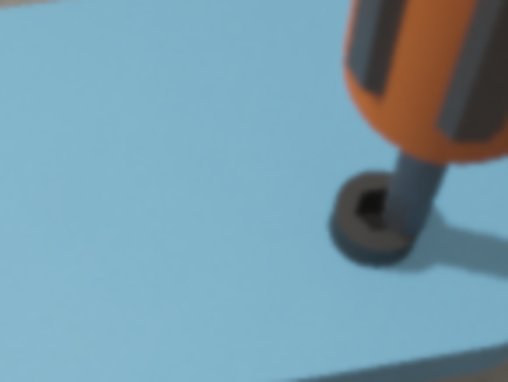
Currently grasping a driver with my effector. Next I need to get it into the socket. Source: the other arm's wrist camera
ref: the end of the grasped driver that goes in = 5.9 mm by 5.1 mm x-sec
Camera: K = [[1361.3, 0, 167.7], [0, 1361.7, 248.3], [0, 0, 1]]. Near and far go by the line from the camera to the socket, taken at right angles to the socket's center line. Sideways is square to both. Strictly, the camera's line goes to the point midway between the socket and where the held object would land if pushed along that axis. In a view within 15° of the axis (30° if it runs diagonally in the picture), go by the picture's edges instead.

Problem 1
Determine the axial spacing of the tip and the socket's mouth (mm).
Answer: 0

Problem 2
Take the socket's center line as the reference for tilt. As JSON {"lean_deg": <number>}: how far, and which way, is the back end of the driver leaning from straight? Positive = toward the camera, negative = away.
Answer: {"lean_deg": 4.9}

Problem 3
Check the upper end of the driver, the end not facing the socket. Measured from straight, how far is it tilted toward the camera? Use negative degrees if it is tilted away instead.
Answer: 4.9°

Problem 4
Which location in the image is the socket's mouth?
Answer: (379, 209)

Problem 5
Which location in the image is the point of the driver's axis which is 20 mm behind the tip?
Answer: (428, 145)

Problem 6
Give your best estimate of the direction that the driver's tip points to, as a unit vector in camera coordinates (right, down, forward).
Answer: [0.03, 0.37, 0.93]

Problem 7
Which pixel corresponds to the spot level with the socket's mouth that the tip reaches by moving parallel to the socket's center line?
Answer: (404, 218)

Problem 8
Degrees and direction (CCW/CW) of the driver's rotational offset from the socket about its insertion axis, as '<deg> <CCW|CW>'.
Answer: 7.3 CCW

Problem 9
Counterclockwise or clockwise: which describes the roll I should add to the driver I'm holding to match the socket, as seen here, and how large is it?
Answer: Clockwise, 7.3°.

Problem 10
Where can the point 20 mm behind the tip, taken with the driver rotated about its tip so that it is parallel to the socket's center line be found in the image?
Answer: (439, 134)

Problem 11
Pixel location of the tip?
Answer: (404, 217)

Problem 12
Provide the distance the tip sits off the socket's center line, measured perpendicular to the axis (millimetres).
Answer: 3
